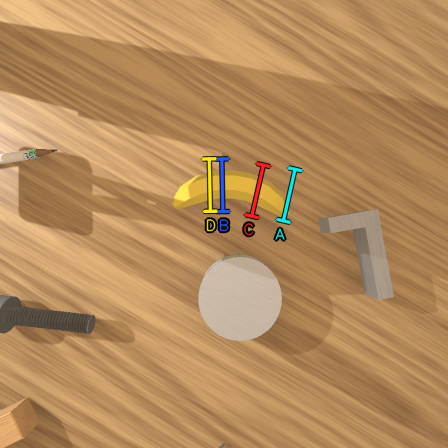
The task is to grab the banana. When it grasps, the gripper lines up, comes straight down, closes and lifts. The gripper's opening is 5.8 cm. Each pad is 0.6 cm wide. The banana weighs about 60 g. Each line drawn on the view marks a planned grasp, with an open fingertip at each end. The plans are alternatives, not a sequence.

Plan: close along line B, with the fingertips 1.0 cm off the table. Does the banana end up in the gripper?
Yes

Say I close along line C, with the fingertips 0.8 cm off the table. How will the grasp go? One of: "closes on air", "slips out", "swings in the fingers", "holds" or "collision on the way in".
holds

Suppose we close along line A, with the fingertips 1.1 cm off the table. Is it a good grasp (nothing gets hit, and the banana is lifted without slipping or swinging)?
No
